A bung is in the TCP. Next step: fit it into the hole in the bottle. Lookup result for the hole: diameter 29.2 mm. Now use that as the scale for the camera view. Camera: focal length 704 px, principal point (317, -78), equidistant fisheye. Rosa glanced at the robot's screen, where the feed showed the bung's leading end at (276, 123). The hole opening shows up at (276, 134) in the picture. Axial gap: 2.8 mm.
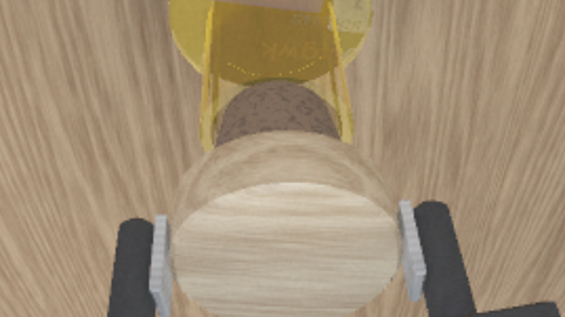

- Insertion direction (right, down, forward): [-0.08, -0.48, 0.87]
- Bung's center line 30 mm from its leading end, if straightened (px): (283, 238)
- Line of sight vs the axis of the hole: 46 deg
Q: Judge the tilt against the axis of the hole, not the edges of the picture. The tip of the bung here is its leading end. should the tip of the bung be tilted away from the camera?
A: no
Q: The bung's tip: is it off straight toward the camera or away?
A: Away, by 6°.
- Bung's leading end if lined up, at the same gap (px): (277, 143)
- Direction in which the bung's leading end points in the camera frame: [-0.09, -0.39, 0.91]
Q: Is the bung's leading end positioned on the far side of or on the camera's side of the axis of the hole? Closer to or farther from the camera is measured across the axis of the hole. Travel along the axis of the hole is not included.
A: Camera's side
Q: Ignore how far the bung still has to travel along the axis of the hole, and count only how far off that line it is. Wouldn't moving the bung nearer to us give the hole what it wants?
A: No
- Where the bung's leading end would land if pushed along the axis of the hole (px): (275, 114)
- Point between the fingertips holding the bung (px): (283, 224)
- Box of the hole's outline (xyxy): [210, 86, 342, 176]
